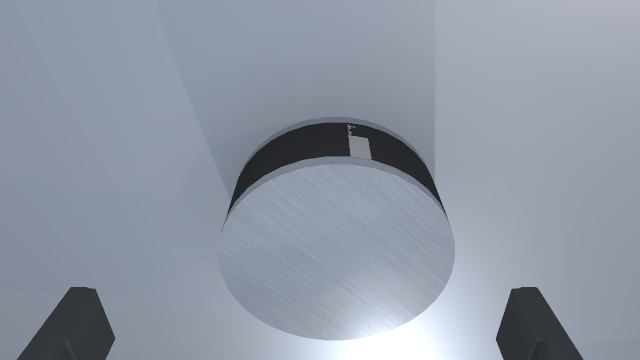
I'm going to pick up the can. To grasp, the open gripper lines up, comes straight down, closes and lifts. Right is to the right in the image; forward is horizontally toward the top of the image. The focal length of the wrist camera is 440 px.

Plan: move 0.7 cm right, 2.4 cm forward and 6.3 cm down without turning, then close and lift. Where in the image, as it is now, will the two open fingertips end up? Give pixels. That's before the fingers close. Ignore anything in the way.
(181, 129) and (477, 127)

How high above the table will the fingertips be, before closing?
0.9 cm

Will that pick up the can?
No
